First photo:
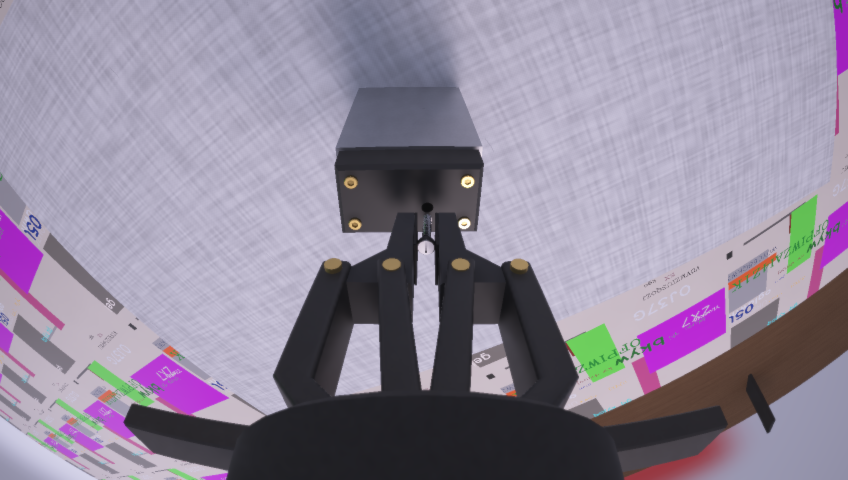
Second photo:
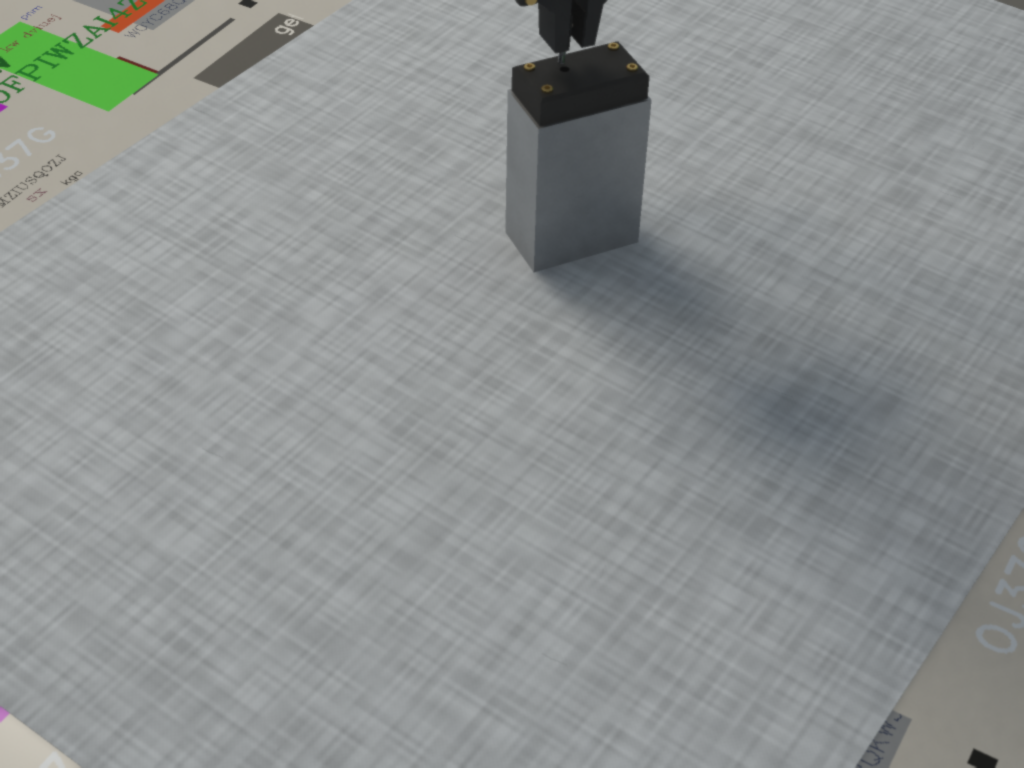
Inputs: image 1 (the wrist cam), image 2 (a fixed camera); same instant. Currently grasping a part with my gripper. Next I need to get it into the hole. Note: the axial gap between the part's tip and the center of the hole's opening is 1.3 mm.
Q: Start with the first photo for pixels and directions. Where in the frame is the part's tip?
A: (427, 217)
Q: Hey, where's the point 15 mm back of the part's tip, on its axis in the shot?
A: (426, 241)
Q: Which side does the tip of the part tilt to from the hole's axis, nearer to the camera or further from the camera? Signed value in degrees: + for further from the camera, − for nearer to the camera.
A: 4
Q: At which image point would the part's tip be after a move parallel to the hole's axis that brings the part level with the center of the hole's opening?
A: (427, 215)
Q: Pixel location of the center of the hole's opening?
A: (427, 207)
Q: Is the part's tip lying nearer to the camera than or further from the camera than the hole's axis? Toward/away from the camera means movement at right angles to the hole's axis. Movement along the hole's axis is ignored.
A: Further
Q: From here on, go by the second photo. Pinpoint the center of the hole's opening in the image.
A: (564, 69)
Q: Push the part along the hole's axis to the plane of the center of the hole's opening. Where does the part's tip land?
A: (560, 64)
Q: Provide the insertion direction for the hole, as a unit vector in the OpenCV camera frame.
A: [-0.02, 0.71, 0.71]
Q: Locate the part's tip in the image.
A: (561, 62)
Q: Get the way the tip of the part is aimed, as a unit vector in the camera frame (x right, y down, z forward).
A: [-0.10, 0.68, 0.73]
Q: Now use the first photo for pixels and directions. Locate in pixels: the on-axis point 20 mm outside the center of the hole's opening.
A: (430, 242)
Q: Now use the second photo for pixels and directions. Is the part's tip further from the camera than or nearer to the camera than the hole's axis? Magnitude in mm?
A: Further, 3 mm
